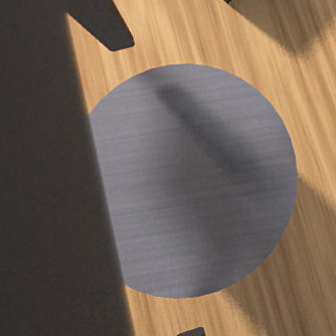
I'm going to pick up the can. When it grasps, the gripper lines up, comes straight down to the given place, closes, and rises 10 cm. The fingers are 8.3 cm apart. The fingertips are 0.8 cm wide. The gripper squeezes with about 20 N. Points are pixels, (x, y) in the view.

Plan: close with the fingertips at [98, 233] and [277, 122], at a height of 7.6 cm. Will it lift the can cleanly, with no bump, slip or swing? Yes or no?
Yes
